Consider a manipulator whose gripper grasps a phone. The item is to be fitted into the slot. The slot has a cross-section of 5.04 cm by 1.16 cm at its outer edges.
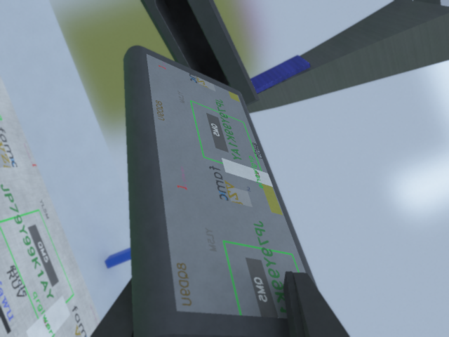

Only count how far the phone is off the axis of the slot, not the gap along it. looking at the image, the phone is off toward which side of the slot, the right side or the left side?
the left side
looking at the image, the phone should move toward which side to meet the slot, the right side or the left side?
the right side
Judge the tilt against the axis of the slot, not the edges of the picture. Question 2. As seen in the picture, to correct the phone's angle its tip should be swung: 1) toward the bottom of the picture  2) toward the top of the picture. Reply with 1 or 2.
1
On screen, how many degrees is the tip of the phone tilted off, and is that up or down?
16°, up
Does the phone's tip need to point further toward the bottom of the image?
Yes
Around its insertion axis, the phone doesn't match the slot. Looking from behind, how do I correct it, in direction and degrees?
Clockwise by 32°
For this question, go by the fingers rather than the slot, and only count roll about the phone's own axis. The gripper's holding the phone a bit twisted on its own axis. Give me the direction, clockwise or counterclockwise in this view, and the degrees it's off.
Clockwise, 33°
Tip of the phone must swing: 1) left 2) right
2
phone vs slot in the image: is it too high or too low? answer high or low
low
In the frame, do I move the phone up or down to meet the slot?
up
